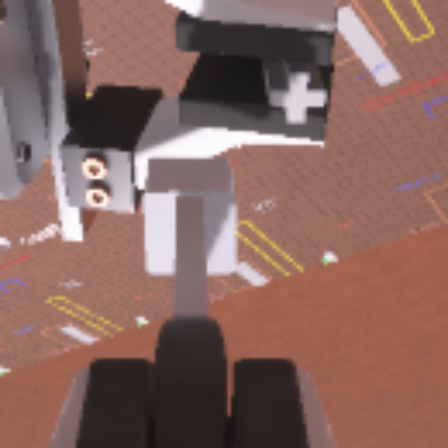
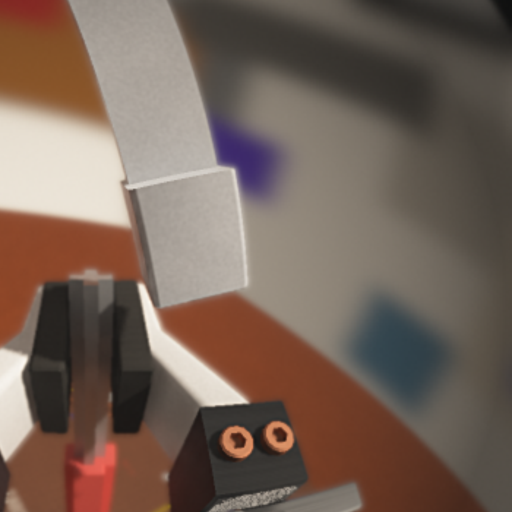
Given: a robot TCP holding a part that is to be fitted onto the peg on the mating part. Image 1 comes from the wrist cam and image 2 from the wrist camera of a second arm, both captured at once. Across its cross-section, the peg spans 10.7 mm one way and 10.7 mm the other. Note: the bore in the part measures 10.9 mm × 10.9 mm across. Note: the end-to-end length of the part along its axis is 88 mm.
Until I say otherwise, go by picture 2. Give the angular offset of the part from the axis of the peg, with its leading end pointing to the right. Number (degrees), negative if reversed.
+13.2

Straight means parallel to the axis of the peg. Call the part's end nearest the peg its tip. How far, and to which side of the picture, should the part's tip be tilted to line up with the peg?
13.2° to the left

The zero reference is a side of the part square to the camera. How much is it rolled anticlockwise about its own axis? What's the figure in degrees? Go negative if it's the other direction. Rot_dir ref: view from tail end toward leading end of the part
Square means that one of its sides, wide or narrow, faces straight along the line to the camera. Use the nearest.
+12.8

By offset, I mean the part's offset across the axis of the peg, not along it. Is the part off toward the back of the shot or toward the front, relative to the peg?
Toward the front

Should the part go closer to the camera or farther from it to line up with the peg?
Farther

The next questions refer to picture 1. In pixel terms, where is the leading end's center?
[189, 194]

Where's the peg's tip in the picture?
[297, 98]

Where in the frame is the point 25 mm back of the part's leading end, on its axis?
[190, 249]

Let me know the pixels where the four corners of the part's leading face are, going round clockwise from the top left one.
[147, 156], [230, 155], [230, 230], [150, 231]

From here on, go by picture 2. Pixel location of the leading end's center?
[190, 280]

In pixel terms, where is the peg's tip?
[90, 276]

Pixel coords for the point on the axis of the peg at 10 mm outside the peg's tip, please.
[89, 236]

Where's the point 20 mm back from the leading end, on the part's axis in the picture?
[169, 165]

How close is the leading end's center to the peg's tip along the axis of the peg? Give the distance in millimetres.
7.5 mm

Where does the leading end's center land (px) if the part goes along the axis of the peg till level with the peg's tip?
[185, 317]

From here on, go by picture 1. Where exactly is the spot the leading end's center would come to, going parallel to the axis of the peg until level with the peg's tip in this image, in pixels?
[189, 173]
